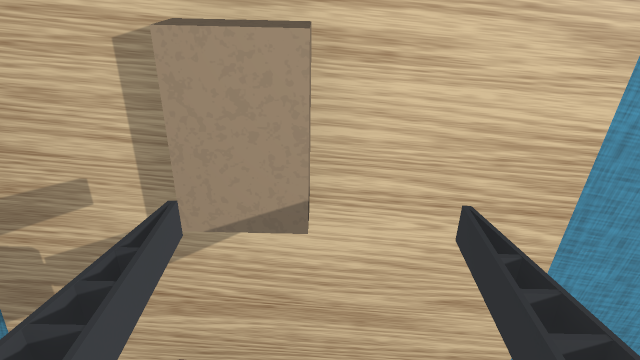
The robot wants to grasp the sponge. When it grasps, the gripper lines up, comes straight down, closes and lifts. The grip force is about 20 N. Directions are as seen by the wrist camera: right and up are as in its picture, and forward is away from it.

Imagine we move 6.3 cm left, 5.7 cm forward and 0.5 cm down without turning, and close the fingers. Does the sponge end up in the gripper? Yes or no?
No

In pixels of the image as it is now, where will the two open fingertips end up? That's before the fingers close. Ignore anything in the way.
(90, 218) and (290, 221)

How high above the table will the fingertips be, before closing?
1.5 cm
